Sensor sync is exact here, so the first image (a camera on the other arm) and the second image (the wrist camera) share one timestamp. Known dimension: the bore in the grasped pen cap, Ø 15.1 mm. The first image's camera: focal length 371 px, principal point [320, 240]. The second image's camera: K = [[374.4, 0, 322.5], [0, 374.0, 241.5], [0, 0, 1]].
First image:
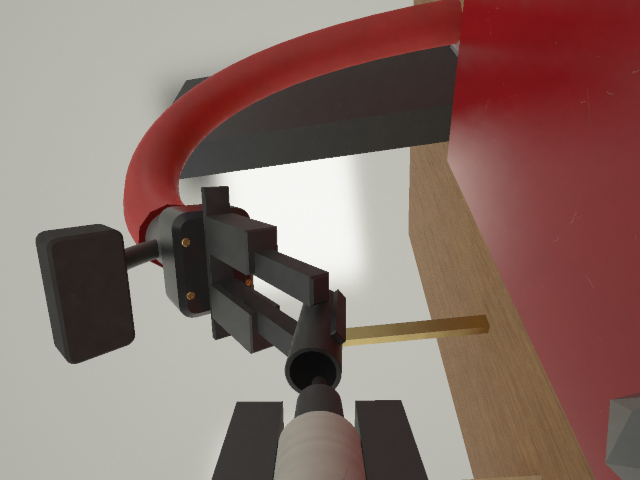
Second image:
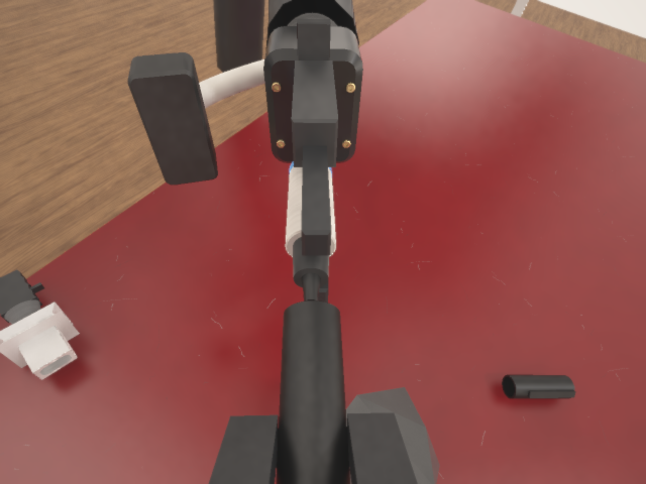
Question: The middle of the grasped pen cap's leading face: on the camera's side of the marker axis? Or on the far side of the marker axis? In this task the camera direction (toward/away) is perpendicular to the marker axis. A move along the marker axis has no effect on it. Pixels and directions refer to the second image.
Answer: camera's side

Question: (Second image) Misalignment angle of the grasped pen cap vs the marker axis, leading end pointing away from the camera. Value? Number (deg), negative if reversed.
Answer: -4.3

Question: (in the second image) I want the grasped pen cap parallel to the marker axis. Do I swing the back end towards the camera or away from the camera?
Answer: towards
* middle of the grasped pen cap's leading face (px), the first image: [312, 372]
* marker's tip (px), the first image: [318, 382]
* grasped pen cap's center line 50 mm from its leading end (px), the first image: [322, 309]
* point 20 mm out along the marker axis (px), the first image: [318, 348]
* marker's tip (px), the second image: [311, 302]
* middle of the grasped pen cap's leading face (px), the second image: [311, 314]
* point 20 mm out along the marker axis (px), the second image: [311, 359]
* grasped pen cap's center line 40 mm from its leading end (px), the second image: [312, 455]
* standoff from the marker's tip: 5.6 mm
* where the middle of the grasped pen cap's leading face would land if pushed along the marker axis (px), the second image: [311, 299]
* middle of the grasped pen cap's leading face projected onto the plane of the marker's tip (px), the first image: [312, 383]

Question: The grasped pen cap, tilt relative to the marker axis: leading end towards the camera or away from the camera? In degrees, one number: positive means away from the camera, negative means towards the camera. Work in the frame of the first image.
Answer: 0.0

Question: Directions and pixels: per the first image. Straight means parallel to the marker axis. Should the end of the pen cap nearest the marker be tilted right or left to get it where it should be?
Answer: right

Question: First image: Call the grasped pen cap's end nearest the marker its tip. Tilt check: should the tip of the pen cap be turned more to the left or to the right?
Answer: right
